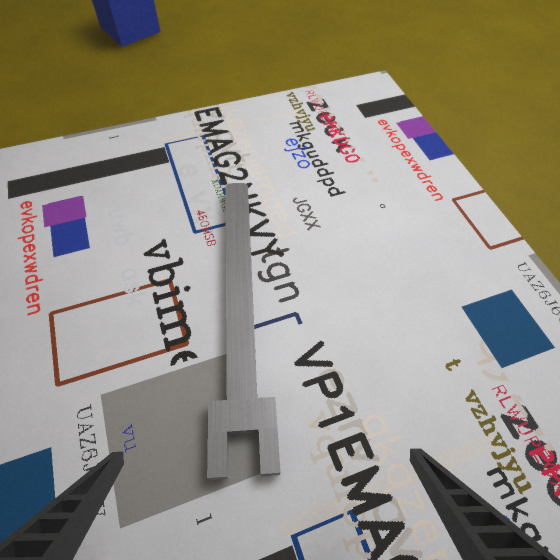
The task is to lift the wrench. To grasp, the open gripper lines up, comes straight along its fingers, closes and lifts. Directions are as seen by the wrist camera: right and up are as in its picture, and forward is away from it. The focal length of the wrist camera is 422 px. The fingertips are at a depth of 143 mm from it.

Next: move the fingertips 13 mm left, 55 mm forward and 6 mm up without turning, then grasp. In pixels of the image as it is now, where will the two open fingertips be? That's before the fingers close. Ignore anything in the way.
(140, 395) and (347, 394)

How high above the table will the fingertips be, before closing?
6 mm

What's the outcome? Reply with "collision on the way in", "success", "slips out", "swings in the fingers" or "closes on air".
success

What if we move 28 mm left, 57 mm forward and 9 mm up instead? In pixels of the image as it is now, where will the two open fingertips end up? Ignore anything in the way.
(108, 388) and (314, 386)

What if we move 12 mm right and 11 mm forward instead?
(168, 443) and (433, 440)

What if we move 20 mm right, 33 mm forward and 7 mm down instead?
(200, 441) and (433, 438)

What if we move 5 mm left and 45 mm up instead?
(108, 323) and (395, 322)

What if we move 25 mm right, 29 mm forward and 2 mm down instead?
(212, 431) and (449, 428)

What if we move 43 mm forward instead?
(159, 416) and (380, 414)
